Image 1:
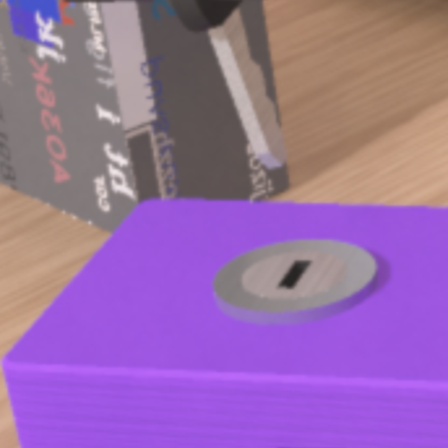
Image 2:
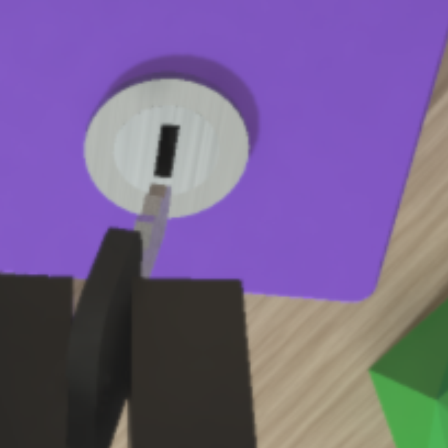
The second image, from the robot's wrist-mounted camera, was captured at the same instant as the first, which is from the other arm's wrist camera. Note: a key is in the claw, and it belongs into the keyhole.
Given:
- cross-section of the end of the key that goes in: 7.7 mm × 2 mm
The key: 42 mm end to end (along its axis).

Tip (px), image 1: (277, 163)
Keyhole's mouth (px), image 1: (294, 274)
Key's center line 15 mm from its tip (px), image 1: (236, 54)
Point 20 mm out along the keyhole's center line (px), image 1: (273, 131)
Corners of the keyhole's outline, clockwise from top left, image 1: (295, 260), (313, 261), (293, 289), (275, 288)
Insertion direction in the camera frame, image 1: [0.05, 0.86, 0.51]
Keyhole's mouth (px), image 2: (166, 151)
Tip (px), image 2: (162, 193)
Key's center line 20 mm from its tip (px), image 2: (127, 288)
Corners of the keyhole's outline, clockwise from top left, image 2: (161, 123), (180, 125), (171, 178), (153, 176)
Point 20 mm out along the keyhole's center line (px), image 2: (171, 242)
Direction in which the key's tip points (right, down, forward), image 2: [0.22, -0.57, 0.79]
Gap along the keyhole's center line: 14.2 mm
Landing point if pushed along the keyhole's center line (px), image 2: (159, 130)
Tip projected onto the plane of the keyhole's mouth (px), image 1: (292, 263)
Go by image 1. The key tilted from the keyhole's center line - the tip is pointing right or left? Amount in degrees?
11.4° right
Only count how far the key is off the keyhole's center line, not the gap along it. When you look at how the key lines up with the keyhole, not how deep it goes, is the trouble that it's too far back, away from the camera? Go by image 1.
Yes
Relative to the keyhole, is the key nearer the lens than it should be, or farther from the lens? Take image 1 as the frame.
Farther
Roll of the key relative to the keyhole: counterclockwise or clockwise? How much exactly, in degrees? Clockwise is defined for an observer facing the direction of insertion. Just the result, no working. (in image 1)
5.0° counterclockwise
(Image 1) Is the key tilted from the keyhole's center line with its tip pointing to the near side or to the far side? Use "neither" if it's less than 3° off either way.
Near side
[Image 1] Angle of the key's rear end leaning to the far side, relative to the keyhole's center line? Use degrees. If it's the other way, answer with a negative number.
5.6
